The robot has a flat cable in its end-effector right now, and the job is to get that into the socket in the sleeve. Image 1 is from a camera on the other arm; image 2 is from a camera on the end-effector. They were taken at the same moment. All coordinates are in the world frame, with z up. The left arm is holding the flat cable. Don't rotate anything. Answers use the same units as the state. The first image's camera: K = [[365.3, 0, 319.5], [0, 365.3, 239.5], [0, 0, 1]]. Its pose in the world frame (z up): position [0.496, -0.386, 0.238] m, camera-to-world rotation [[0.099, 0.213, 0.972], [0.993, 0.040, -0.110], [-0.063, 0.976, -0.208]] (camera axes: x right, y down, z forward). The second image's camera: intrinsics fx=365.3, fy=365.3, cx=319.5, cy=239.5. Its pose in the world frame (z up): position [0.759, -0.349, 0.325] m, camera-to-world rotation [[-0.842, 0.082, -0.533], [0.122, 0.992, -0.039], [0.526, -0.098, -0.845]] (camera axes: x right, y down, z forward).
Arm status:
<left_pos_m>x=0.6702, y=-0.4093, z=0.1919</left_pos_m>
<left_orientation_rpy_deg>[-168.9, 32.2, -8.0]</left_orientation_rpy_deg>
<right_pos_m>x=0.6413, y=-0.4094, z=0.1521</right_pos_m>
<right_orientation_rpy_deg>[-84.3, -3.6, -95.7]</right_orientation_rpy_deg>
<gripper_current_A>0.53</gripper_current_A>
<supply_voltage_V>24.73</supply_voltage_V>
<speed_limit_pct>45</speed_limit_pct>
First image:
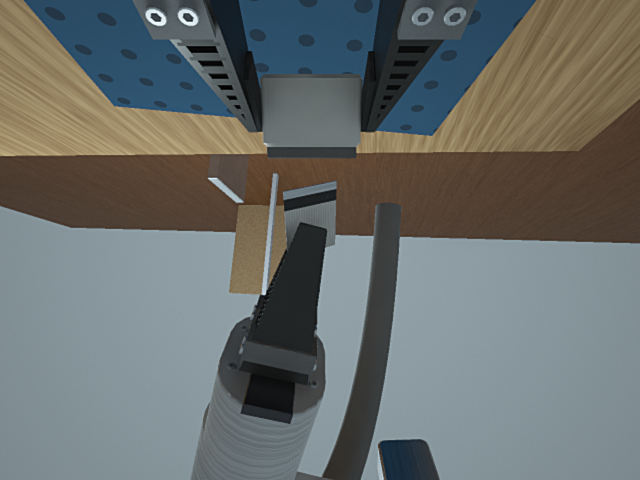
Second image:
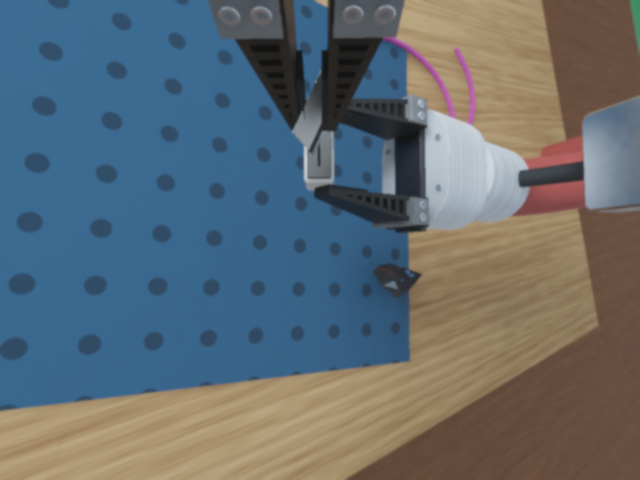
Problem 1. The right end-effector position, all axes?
x=0.6413, y=-0.4094, z=0.1521
